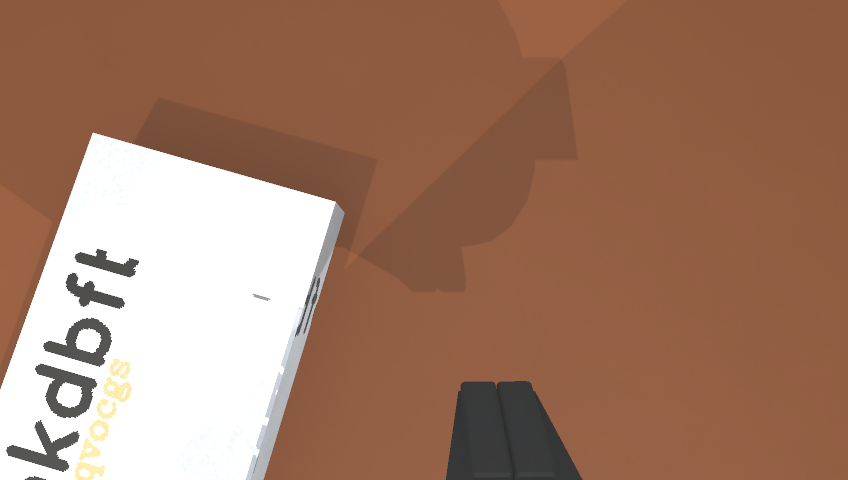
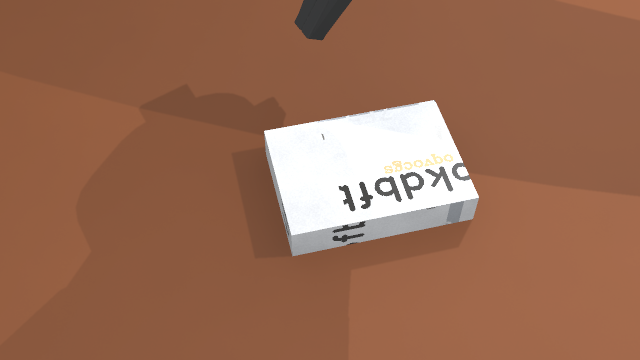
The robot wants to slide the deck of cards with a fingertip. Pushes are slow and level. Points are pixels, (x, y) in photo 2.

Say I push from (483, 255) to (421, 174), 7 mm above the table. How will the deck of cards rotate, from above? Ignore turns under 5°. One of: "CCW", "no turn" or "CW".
CCW
